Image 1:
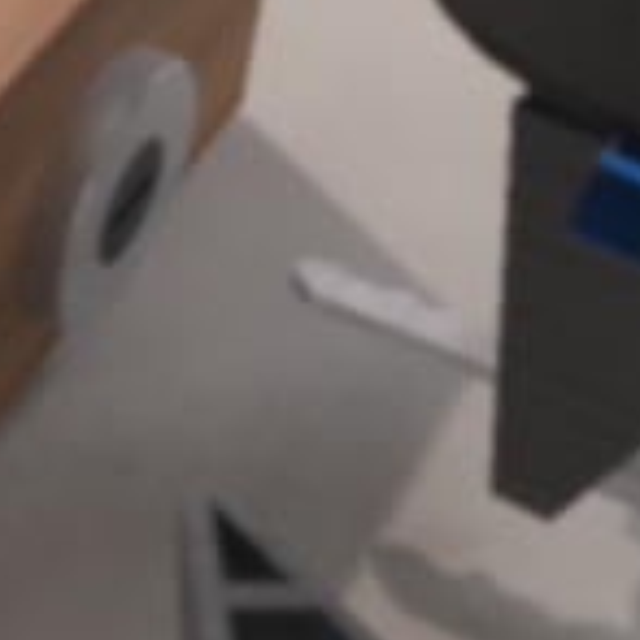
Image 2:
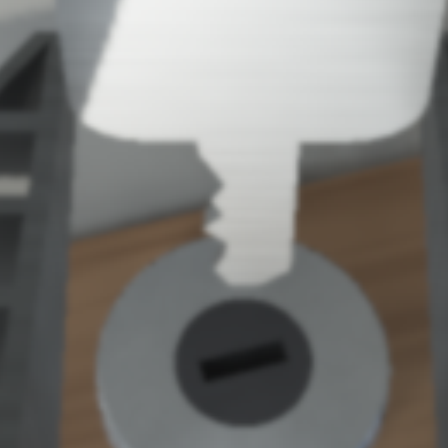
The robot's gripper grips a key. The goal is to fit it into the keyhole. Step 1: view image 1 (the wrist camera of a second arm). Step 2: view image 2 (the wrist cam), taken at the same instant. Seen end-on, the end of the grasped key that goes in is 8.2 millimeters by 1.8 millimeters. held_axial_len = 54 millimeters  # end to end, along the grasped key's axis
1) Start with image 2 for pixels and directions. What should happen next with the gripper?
Roll the key 16 degrees counterclockwise, as seen from its tail end. Then guide it straight in.
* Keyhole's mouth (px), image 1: (131, 201)
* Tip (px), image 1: (296, 271)
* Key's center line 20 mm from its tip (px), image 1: (484, 350)
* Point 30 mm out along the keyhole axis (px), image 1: (403, 315)
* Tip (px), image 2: (244, 275)
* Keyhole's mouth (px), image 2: (243, 361)
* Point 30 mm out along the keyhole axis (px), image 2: (246, 216)
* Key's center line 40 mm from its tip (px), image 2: (249, 24)
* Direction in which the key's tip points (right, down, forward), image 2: [-0.01, 0.59, 0.81]
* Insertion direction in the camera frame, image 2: [-0.01, 0.59, 0.81]
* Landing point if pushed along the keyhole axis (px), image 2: (243, 360)
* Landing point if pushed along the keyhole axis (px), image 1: (131, 202)

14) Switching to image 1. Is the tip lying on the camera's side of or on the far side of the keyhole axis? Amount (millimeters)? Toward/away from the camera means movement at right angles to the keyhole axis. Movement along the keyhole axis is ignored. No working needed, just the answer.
Far side, 0.1 mm
